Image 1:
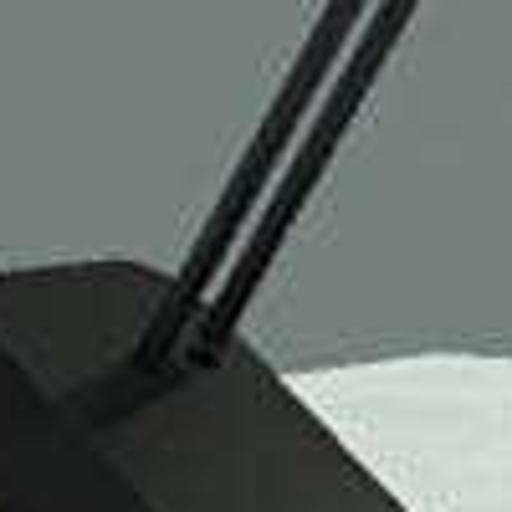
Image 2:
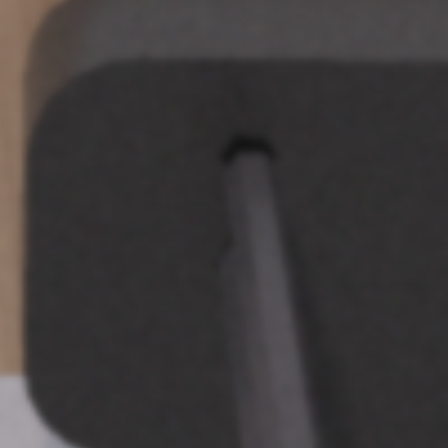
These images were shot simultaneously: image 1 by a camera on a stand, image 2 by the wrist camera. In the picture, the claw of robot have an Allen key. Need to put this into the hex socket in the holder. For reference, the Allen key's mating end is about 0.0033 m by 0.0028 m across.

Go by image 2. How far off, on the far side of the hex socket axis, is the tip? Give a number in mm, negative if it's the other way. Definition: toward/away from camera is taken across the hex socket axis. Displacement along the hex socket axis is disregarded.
0.0

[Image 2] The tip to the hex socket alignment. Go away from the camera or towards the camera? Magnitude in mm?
0.0 mm

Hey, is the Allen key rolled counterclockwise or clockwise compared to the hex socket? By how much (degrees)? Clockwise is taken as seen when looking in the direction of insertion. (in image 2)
0°

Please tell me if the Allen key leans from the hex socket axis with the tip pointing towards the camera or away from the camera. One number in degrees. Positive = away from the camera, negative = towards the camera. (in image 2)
0

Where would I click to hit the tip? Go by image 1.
(209, 342)

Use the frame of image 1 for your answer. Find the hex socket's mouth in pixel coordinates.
(201, 356)

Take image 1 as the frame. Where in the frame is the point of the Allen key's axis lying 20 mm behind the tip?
(304, 172)

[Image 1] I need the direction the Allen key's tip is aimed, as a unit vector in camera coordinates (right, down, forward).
[-0.46, 0.75, 0.47]

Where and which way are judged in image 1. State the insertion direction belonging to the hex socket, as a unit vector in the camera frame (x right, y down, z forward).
[-0.46, 0.75, 0.47]

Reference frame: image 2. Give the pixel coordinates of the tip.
(250, 173)

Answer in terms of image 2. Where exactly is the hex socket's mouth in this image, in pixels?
(248, 161)

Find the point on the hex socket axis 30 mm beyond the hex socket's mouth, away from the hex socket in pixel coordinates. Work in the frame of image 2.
(286, 402)

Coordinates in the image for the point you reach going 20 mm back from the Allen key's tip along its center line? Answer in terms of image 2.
(274, 329)

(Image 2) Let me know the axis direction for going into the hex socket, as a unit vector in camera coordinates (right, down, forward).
[0.06, -0.40, 0.91]

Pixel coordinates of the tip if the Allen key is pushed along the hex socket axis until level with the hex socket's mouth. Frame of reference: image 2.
(248, 161)

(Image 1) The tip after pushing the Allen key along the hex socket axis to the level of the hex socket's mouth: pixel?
(201, 356)
